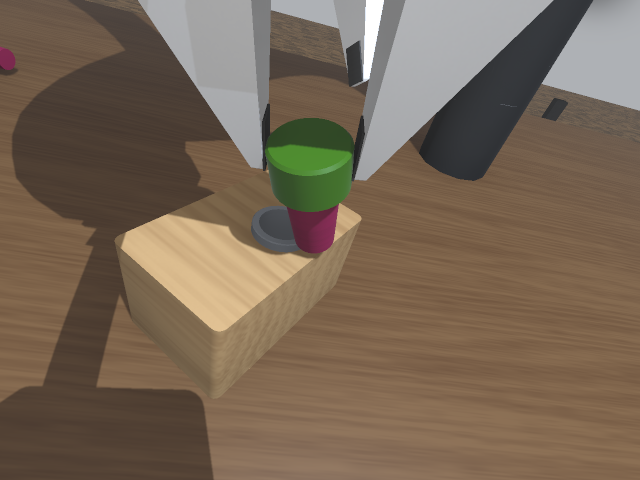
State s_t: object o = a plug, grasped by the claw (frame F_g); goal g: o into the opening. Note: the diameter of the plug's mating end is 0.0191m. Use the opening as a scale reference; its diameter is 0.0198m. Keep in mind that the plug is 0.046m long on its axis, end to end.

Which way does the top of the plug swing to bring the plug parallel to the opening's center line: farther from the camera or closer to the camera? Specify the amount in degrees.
farther, 13°

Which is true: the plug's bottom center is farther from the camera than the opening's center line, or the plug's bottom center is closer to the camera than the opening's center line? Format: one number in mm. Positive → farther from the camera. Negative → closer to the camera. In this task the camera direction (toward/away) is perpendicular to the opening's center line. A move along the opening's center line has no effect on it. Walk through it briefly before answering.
Bottom at (314, 237), opening at (282, 223)
Gap along the axis ≈ 2.6 mm
Pushed straight in, it lands at (313, 242)
Its miss has a component of 10.3 px closer to the camera
Scale that way ≈ 1.56 px/mm
Offset = 10.3 / 1.56 = 6.6 mm
Answer: -6.6
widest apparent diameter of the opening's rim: 47 px
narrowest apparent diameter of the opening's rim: 30 px
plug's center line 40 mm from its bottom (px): (310, 159)
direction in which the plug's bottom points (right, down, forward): [0.02, 0.60, 0.80]
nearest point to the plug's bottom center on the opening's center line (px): (283, 219)
